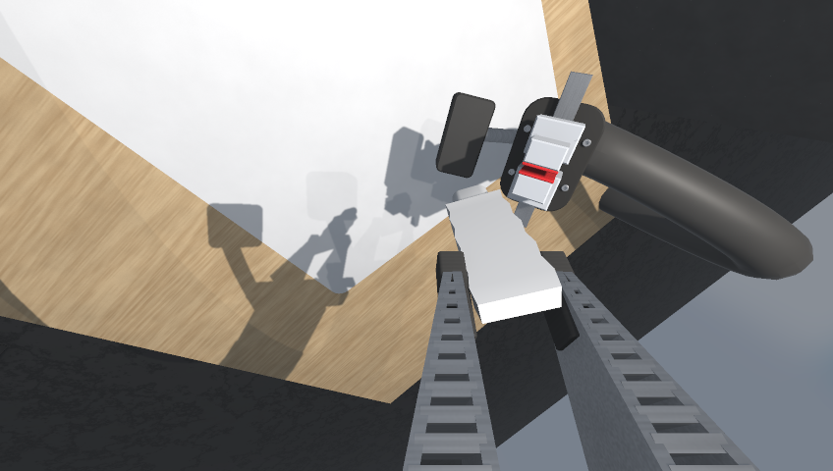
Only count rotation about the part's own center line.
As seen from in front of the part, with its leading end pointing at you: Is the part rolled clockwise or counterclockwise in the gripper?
clockwise

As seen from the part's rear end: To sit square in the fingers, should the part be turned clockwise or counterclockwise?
clockwise

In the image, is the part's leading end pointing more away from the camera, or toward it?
away

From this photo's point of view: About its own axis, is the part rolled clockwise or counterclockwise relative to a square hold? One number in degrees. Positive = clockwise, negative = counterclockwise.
-17

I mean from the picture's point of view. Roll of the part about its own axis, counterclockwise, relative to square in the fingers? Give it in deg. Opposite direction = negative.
17
